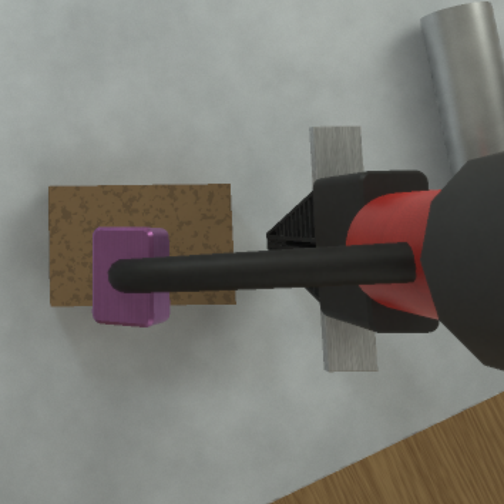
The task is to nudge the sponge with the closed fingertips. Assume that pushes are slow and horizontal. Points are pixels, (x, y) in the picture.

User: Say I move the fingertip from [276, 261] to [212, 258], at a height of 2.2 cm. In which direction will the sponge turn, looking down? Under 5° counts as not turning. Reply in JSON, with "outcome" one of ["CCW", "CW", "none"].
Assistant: {"outcome": "none"}
